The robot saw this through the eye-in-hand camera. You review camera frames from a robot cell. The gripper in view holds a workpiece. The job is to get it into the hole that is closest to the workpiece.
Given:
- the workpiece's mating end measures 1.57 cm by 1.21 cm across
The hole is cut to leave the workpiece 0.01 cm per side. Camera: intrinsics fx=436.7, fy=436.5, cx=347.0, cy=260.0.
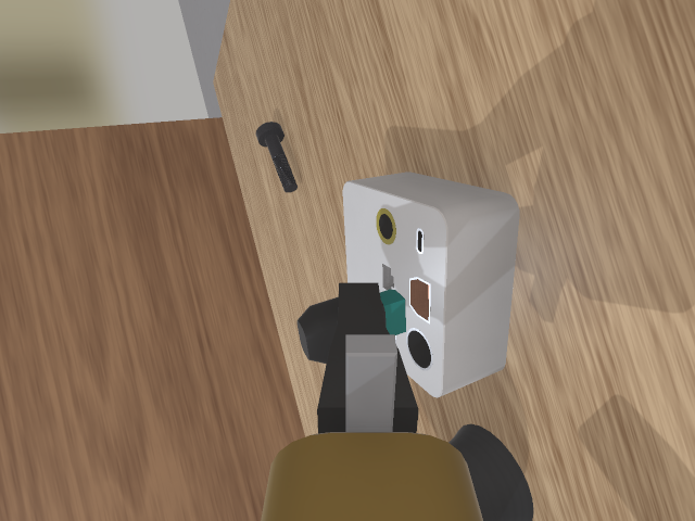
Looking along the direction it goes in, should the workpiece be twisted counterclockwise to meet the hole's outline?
Yes.
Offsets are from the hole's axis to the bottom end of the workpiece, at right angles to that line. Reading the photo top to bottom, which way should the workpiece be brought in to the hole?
Toward the top
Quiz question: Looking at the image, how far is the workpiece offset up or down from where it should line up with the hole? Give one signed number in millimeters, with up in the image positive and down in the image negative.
-1 mm
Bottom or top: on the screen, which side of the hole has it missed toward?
bottom
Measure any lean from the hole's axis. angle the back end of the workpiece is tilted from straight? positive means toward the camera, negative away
-7°
